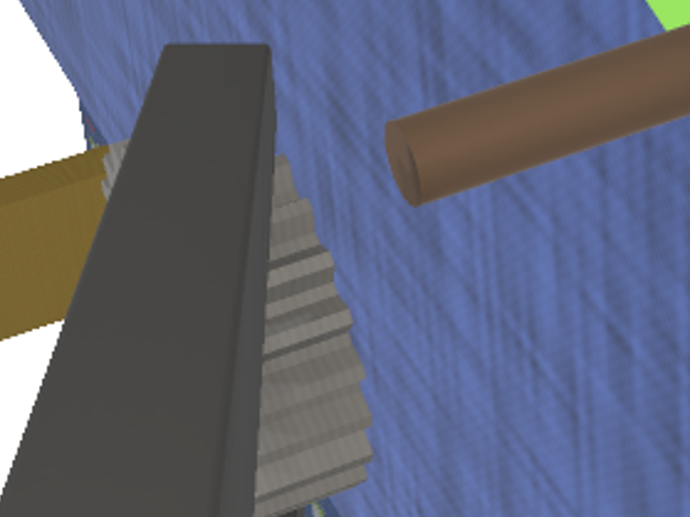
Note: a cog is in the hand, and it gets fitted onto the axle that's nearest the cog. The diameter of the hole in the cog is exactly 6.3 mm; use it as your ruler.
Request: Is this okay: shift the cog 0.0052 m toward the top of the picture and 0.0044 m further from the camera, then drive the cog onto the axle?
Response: Yes. It's already straight, so go ahead.

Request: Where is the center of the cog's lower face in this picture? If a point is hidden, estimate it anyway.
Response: (292, 296)

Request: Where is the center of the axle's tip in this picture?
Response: (402, 164)

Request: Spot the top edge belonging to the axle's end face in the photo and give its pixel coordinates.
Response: (388, 121)

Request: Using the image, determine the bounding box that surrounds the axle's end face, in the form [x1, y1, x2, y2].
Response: [384, 121, 421, 207]

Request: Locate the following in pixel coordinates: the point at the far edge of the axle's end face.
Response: (390, 169)

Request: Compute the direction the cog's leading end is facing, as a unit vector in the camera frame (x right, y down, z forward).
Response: [0.89, -0.28, 0.35]

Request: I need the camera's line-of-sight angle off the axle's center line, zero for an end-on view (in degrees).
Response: 73.7

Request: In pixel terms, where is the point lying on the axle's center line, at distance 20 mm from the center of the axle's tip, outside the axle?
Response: (82, 270)

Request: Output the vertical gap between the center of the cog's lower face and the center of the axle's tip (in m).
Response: 0.0099

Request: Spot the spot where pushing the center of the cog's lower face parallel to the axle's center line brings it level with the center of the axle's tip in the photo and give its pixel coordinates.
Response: (450, 241)
